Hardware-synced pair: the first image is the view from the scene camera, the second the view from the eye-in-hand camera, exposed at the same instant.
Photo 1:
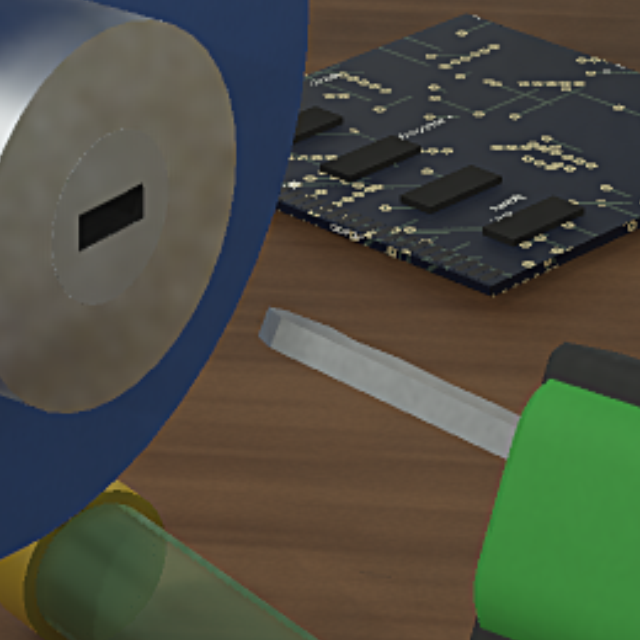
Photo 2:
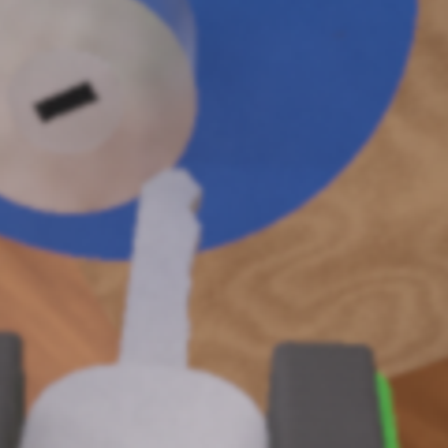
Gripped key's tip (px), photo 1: (271, 323)
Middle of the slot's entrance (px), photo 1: (110, 216)
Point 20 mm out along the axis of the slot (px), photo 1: (343, 291)
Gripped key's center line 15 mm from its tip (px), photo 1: (432, 398)
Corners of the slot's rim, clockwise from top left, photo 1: (77, 215), (142, 182), (143, 218), (78, 251)
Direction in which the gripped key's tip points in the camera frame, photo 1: [-0.77, -0.26, 0.58]
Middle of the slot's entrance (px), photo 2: (65, 102)
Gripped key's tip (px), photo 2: (174, 178)
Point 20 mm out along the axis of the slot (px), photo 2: (53, 205)
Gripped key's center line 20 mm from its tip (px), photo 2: (161, 305)
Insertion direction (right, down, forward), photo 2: [0.02, -0.68, 0.74]
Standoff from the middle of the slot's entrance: 7 mm
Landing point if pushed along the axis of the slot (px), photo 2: (175, 142)
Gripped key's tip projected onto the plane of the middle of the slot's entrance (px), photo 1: (190, 296)

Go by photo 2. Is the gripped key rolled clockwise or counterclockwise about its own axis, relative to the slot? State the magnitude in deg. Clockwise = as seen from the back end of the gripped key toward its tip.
27 degrees clockwise

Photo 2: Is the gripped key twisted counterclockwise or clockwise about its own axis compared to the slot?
Clockwise

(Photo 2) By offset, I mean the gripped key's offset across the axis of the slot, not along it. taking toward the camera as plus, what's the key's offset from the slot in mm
-4 mm

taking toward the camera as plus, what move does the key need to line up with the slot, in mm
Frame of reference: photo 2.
+4 mm

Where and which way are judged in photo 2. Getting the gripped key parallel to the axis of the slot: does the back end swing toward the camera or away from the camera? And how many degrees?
5 degrees toward

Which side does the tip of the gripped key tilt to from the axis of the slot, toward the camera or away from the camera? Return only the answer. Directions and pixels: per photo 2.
Toward

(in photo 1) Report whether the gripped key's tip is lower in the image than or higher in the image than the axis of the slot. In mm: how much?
4 mm lower
